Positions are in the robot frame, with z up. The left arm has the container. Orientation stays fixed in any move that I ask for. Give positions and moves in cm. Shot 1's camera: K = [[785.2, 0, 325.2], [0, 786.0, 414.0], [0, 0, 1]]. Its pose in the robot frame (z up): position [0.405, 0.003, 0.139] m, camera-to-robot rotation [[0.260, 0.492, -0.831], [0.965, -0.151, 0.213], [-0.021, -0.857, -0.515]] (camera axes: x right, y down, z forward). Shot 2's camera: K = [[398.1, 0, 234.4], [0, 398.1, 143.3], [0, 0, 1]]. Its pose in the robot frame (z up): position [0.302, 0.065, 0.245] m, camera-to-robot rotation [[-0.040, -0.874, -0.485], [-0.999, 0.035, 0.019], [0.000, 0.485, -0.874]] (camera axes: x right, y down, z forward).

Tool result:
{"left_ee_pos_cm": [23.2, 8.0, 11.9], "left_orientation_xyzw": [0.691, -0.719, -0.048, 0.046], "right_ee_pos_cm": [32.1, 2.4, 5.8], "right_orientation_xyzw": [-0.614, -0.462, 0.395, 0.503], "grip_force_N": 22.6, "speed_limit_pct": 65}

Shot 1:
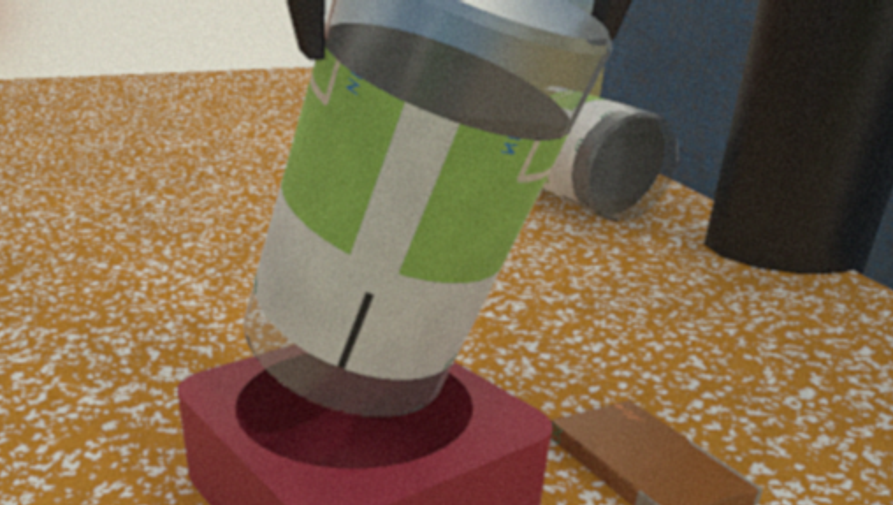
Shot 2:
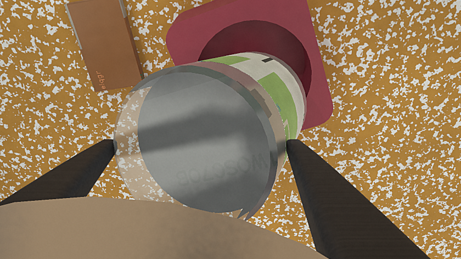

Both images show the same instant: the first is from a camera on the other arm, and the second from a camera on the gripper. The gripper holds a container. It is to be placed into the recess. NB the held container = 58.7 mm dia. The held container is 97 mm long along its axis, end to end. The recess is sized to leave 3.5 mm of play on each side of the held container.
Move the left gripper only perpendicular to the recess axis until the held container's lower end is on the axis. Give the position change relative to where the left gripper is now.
[1.1, 0.0, 0.0]

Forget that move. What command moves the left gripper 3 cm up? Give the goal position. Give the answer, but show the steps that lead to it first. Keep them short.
Now at [23.2, 8.0, 11.9]
Move by [0.0, 0.0, 3.0]
x: 23.2 + 0.0 = 23.2
y: 8.0 + 0.0 = 8.0
z: 11.9 + 3.0 = 14.9
Answer: [23.2, 8.0, 14.9]
